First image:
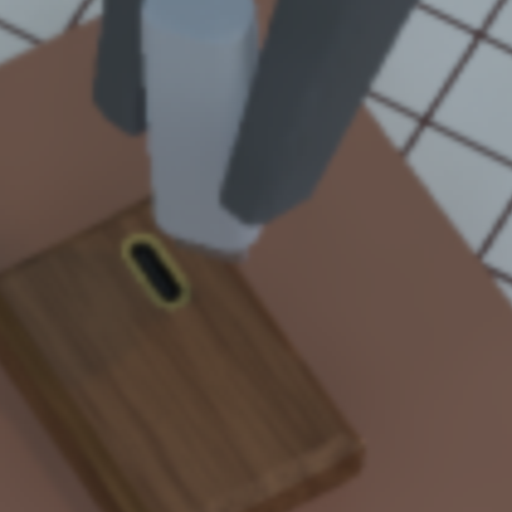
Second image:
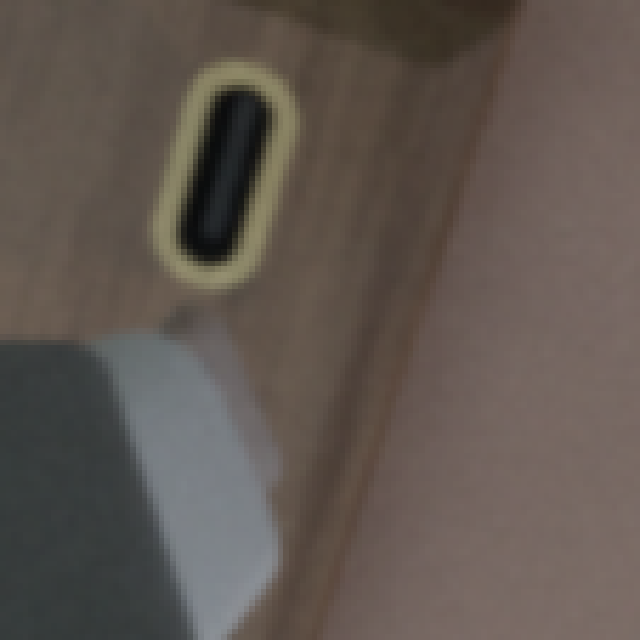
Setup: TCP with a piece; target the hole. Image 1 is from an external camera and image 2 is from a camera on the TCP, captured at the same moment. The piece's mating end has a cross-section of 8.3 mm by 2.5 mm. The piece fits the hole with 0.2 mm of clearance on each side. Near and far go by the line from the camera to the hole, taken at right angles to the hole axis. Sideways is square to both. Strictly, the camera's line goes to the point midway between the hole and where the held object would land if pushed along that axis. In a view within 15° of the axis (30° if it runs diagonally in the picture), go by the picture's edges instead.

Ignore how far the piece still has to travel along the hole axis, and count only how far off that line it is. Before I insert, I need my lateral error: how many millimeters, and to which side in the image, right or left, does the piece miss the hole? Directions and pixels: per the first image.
5.6 mm, right
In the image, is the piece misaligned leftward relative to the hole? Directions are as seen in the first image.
No
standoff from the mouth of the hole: 8.5 mm
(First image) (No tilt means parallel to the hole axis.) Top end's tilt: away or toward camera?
toward
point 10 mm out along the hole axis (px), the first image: (163,224)
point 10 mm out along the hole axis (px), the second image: (156,288)
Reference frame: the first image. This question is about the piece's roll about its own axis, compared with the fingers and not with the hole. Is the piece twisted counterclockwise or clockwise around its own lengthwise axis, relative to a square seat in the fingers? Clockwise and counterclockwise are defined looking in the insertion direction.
counterclockwise
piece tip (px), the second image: (226,394)
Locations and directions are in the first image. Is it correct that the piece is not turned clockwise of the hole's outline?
Yes
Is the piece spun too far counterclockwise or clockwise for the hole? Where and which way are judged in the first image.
Counterclockwise
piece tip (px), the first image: (211,247)
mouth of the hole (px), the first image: (156,271)
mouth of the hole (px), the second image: (224,176)
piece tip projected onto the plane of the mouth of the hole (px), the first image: (205,287)
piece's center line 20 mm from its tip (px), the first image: (206,154)
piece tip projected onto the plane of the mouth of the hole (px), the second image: (280,296)
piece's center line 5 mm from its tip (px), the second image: (181,447)
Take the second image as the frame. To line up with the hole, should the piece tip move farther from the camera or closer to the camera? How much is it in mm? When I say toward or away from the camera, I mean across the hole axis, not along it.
3.6 mm closer
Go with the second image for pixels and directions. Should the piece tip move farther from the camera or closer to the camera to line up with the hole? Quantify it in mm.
3.6 mm closer
